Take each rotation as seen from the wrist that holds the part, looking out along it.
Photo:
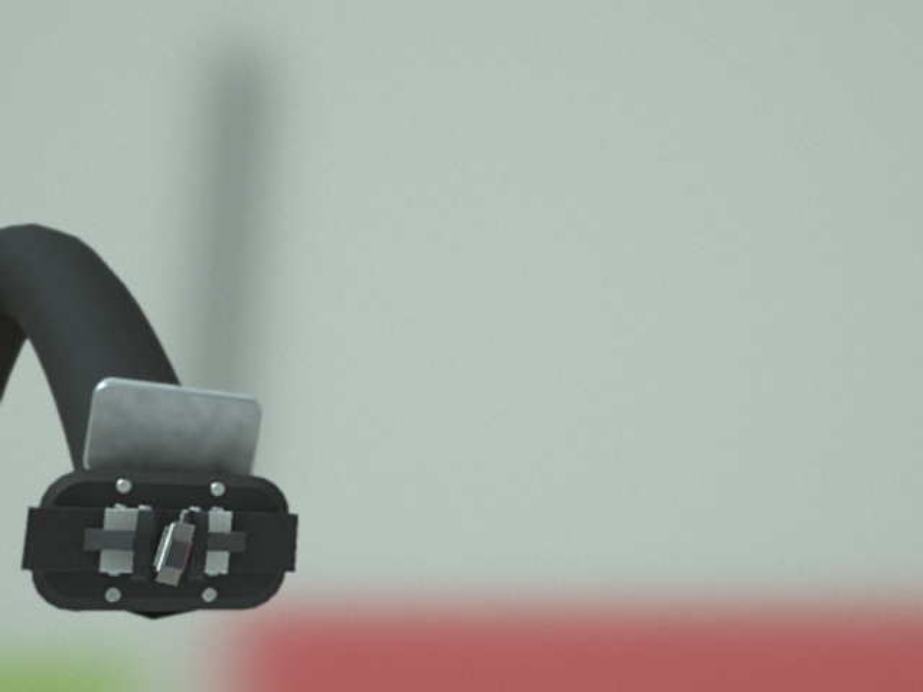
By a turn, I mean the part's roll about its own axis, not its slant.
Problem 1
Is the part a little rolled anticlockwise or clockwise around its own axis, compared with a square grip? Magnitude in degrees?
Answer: Anticlockwise, 13°
